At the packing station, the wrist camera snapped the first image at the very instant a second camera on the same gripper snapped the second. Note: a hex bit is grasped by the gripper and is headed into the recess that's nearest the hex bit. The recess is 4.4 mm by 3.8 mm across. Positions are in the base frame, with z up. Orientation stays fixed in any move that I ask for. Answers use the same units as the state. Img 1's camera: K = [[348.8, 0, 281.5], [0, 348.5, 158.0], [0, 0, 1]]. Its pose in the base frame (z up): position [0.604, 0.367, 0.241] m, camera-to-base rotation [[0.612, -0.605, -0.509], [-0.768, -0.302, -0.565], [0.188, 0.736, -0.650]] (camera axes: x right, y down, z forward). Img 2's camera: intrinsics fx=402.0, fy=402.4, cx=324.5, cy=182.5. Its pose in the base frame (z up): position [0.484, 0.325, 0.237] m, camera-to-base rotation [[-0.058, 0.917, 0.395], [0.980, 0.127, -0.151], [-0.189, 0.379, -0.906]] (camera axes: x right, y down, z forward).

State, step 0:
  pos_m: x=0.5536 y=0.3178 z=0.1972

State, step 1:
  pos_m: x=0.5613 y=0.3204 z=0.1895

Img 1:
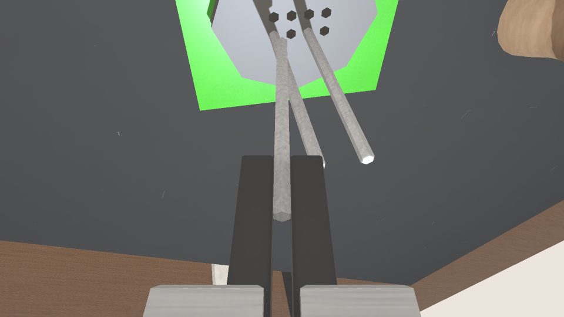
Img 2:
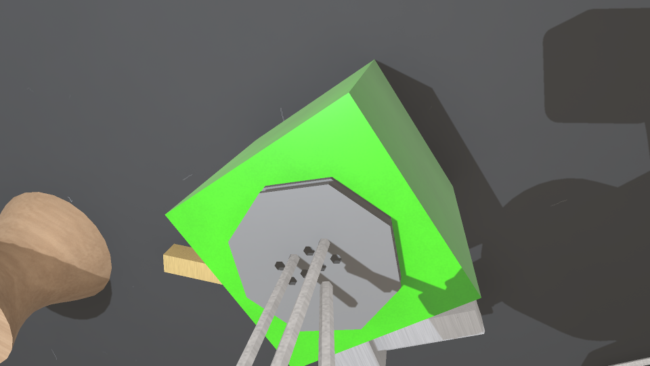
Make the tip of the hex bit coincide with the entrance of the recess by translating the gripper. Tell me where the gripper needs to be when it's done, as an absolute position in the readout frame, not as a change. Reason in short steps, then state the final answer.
Now at x=0.5613 y=0.3204 z=0.1895
Move by x=0.0006 y=0.0005 z=-0.0169
x: 0.5613 + 0.0006 = 0.5619
y: 0.3204 + 0.0005 = 0.3209
z: 0.1895 - 0.0169 = 0.1726
So: x=0.5619 y=0.3209 z=0.1726
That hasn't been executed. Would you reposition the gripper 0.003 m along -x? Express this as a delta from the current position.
x=-0.0030 y=0.0000 z=0.0000
